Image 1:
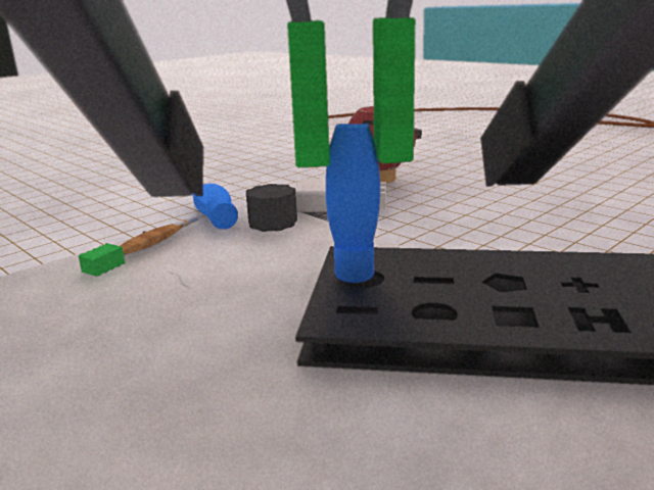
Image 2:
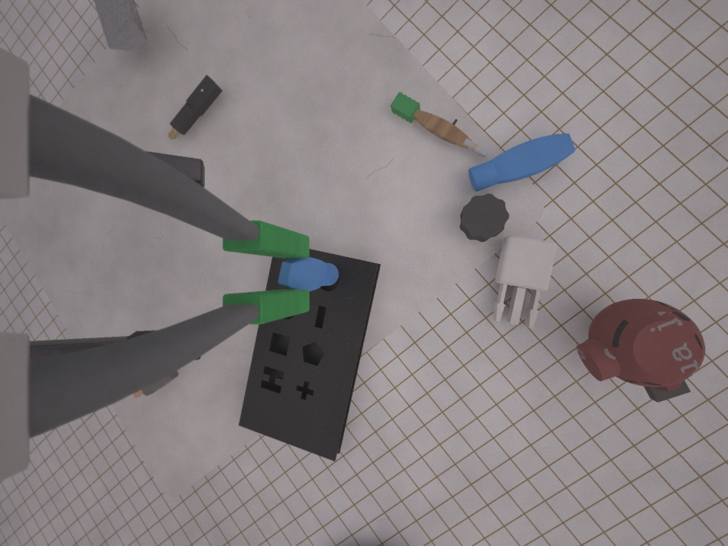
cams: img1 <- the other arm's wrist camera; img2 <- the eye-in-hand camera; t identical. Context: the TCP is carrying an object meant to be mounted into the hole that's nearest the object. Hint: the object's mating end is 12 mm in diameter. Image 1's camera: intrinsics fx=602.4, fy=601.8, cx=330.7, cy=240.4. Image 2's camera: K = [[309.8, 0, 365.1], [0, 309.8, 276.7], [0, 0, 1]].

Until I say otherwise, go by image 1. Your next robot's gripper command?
Swing the object's tail end 2.3 degrees away from the camera, pivoting on its leading end. Shift the object 3.0 mm right. Then guide it straight in.
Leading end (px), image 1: (354, 273)
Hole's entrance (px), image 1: (364, 278)
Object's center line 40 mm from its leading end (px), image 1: (352, 146)
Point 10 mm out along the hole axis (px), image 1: (363, 248)
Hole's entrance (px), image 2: (328, 279)
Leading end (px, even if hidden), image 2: (328, 274)
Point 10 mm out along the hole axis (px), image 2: (321, 279)
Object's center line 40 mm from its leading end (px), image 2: (292, 273)
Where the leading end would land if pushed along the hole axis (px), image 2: (329, 274)
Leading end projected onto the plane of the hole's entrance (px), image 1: (354, 277)
